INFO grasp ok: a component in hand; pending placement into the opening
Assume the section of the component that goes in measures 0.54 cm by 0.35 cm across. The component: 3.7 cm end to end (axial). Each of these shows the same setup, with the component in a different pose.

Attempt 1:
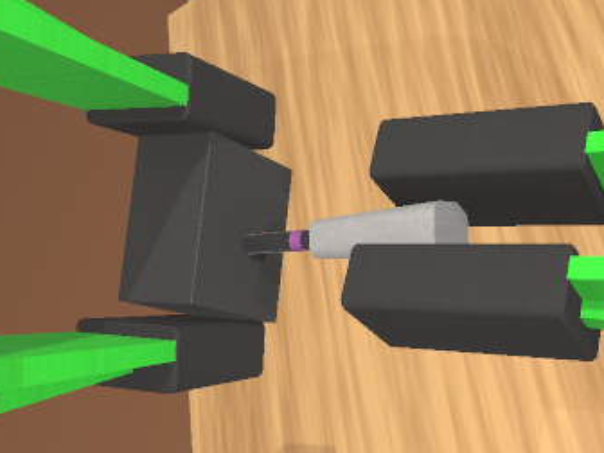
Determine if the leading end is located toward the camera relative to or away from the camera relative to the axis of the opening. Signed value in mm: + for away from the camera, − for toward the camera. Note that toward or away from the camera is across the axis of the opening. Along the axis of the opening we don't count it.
-3.0
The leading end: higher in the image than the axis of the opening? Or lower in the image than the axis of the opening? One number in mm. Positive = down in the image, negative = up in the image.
-0.7
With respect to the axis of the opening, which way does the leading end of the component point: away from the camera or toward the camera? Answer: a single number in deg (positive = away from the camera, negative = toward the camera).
0
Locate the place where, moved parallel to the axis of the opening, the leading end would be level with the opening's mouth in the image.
(249, 244)

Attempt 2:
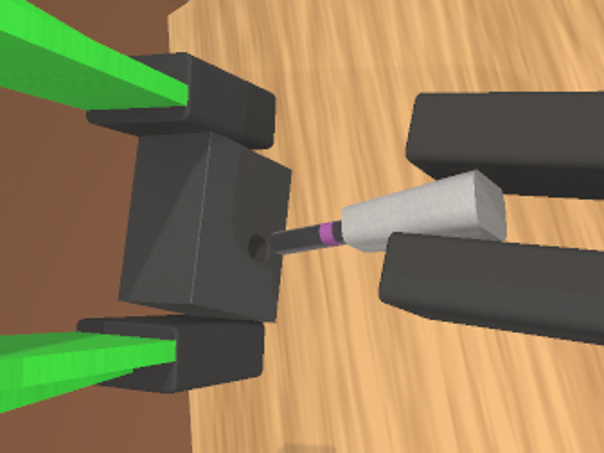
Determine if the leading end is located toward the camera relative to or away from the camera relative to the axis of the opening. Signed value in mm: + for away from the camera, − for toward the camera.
-4.3
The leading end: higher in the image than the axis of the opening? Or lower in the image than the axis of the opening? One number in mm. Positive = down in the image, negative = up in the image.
-0.7
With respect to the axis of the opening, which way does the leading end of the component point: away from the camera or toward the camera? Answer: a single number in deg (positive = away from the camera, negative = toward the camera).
-2
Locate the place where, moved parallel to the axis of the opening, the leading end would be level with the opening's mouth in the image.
(245, 244)

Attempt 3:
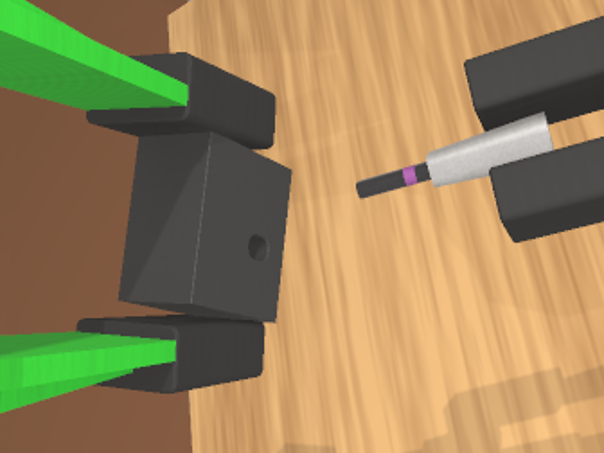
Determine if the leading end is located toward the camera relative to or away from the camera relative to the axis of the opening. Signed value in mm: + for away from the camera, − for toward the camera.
28.1
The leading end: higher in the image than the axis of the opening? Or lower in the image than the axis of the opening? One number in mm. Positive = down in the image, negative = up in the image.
-10.6
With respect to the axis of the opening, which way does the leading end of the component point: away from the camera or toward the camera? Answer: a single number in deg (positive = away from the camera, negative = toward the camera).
-15
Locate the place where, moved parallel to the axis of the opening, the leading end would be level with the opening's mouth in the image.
(335, 191)
